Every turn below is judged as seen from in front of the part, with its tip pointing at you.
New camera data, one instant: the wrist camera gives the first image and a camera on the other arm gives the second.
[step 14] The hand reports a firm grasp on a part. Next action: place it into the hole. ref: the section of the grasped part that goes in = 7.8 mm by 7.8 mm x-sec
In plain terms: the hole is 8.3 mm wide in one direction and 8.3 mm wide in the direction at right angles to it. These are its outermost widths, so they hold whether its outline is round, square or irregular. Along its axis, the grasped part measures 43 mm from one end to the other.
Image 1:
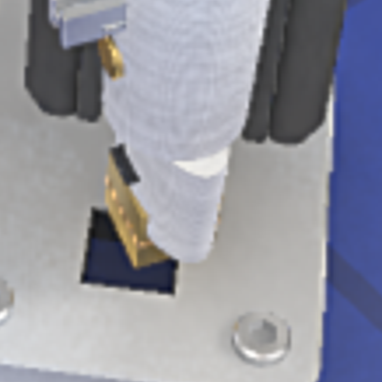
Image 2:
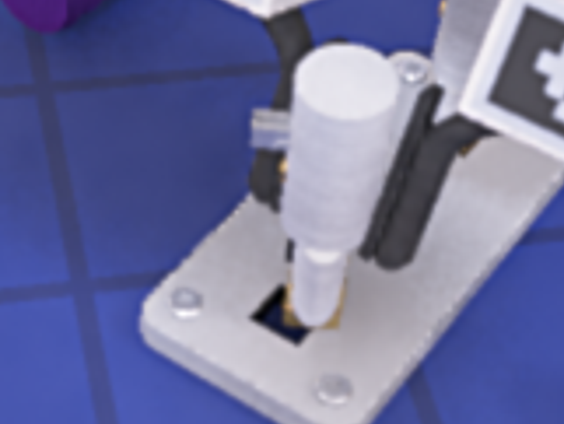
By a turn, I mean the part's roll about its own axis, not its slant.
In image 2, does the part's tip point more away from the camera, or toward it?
away
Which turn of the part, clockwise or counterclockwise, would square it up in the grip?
counterclockwise
